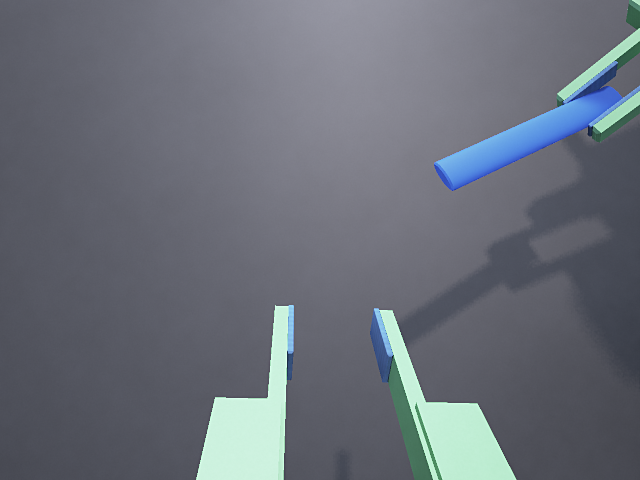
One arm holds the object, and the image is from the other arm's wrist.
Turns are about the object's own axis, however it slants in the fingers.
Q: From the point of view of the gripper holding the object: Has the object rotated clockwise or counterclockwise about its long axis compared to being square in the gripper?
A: counterclockwise
